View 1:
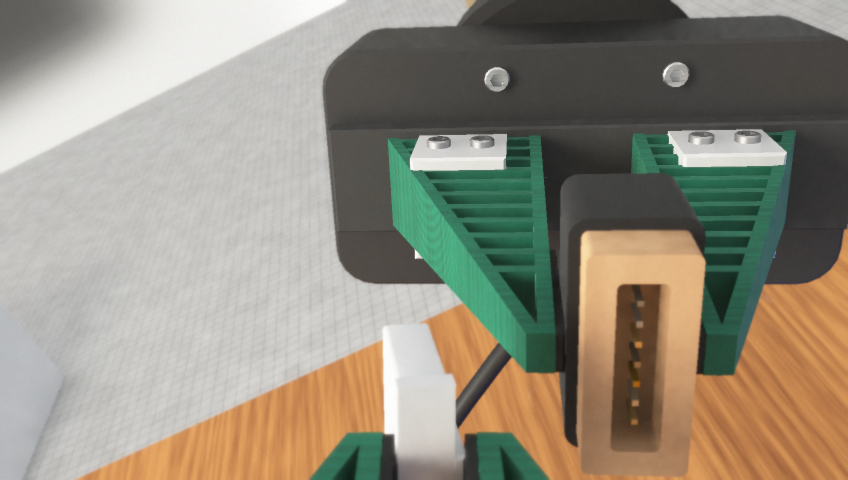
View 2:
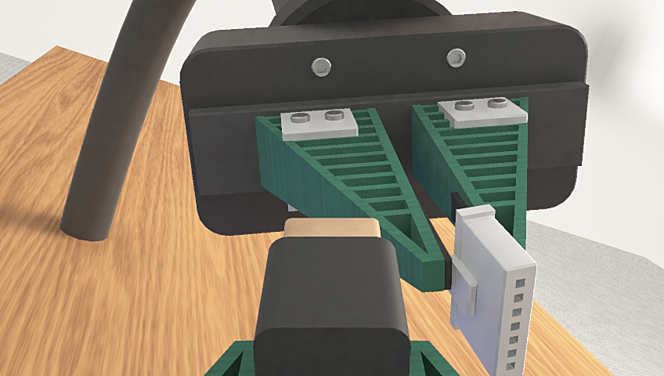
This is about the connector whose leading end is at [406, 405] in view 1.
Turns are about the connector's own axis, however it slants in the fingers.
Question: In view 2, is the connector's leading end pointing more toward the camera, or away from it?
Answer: Toward
